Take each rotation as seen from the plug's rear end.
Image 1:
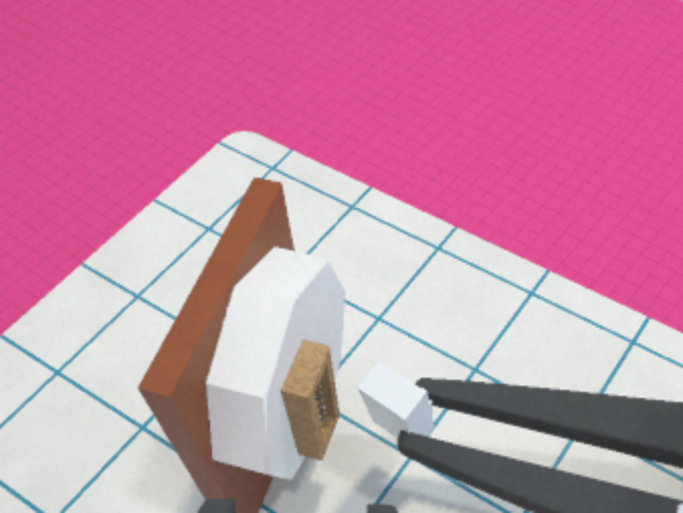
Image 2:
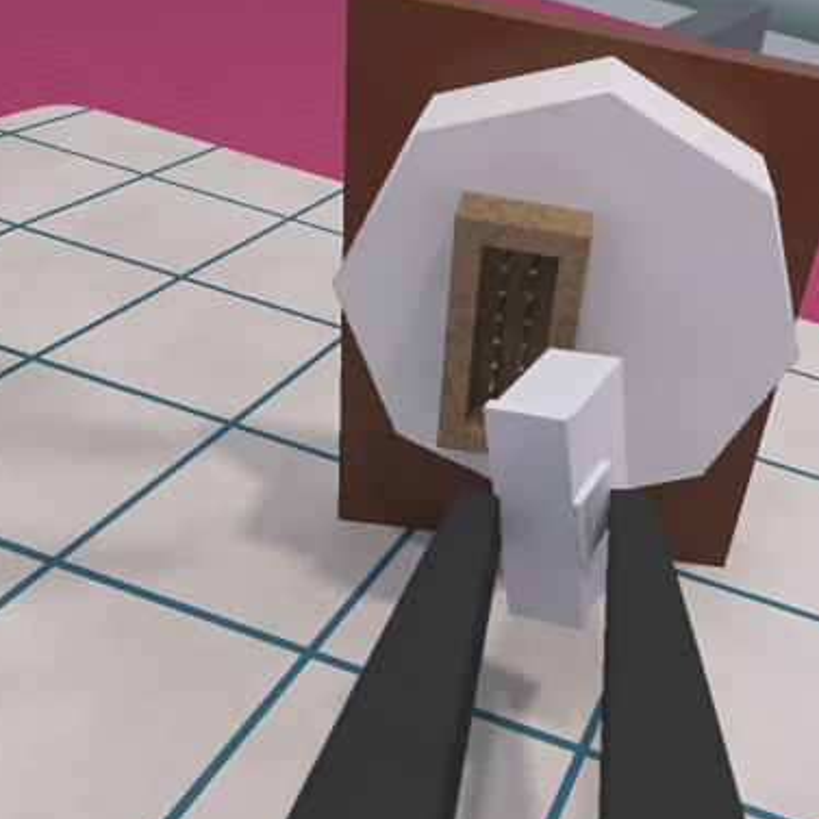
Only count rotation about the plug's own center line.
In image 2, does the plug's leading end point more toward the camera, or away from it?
away

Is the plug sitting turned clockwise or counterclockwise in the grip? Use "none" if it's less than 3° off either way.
counterclockwise
